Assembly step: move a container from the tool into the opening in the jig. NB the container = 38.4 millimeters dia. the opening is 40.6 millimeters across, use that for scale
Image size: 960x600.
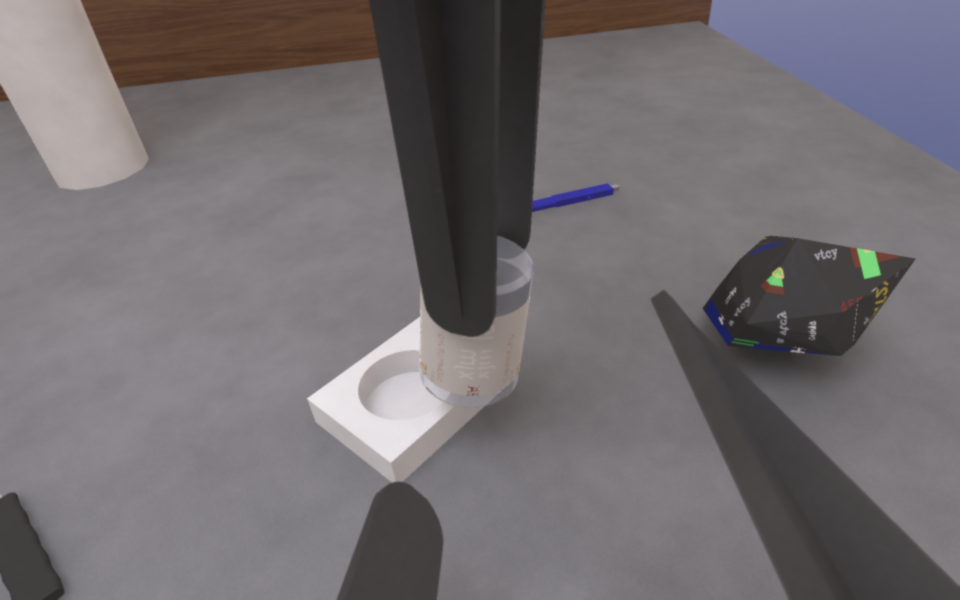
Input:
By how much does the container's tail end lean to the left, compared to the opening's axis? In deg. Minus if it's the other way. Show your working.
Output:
Lower end at (468, 375)
10 mm back along its center line: (470, 355)
If it were straight, that would be at (466, 356)
The difference has a component of 3.8 px to the right
At about 2.63 px/mm, that's 3.8 / 2.63 = 1.4 mm
Its tail end leans asin(1.4 / 10) = 8° that way, so its lower end points to the left
Final answer: -8
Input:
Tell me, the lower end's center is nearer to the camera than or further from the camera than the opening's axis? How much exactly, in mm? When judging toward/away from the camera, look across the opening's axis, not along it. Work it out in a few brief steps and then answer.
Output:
Lower end at (468, 375), opening at (405, 383)
Gap along the axis ≈ 14.0 mm
Pushed straight in, it lands at (471, 399)
Its miss has a component of 28.0 px nearer to the camera
Scale that way ≈ 1.76 px/mm
Offset = 28.0 / 1.76 = 15.9 mm
Final answer: 15.9 mm nearer
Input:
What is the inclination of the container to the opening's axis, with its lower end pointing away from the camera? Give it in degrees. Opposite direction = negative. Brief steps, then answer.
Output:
Lower end at (468, 375)
10 mm back along its center line: (470, 355)
If it were straight, that would be at (466, 356)
The difference has a component of 0.2 px further from the camera
At about 1.81 px/mm, that's 0.2 / 1.81 = 0.1 mm
Its tail end leans asin(0.1 / 10) = 1° that way, so its lower end points nearer to the camera
Final answer: -1
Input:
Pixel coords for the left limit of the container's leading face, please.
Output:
(424, 378)
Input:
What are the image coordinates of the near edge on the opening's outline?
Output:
(410, 419)
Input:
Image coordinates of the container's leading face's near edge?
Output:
(476, 407)
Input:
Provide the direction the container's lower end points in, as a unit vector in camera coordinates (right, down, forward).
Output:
[-0.07, 0.80, 0.60]
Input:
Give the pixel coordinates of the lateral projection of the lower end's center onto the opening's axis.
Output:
(400, 358)
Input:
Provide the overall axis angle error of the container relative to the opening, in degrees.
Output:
8
